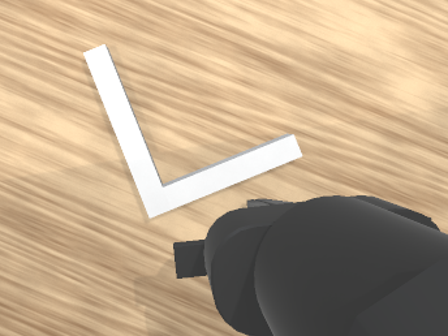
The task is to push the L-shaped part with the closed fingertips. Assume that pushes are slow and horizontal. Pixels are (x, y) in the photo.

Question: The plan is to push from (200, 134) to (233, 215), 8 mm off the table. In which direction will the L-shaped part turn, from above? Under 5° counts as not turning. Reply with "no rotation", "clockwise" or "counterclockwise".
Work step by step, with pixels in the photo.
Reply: In the photo, it goes mostly down.
The center of mass is at (173, 148).
The push's line passes right of the center of mass.
Pushing down, right of the center of mass, turns it clockwise.
Answer: clockwise
